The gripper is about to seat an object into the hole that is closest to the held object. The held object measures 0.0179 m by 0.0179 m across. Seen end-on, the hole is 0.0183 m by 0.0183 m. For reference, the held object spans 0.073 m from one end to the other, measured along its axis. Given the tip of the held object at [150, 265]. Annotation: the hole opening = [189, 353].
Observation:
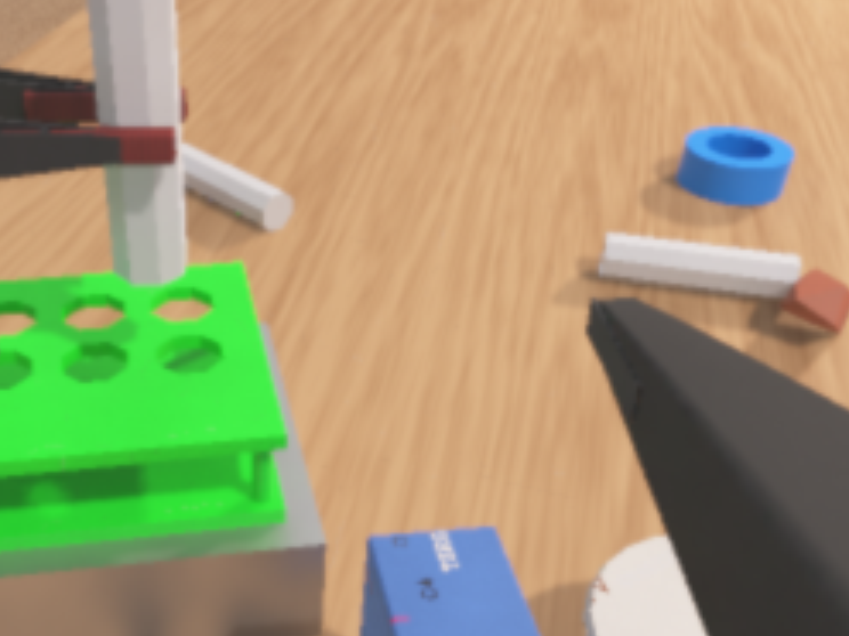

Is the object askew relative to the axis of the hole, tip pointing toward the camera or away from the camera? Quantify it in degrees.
3 degrees away
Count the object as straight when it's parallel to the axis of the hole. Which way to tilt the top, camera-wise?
Away from the camera.
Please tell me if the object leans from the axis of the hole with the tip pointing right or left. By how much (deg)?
0 degrees
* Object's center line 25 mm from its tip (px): [144, 179]
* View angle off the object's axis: 57 degrees
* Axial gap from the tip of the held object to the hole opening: 28.7 mm
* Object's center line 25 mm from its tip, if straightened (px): [143, 176]
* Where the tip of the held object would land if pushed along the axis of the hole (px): [157, 356]
